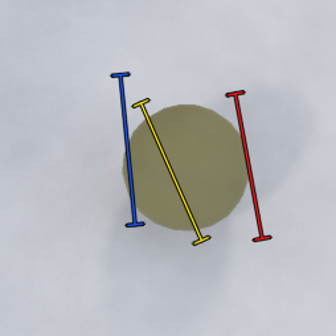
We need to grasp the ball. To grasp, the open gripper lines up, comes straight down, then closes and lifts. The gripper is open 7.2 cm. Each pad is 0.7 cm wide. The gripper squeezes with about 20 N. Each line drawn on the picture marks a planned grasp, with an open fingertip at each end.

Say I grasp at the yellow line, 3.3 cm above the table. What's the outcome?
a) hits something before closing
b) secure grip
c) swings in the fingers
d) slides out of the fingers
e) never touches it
b
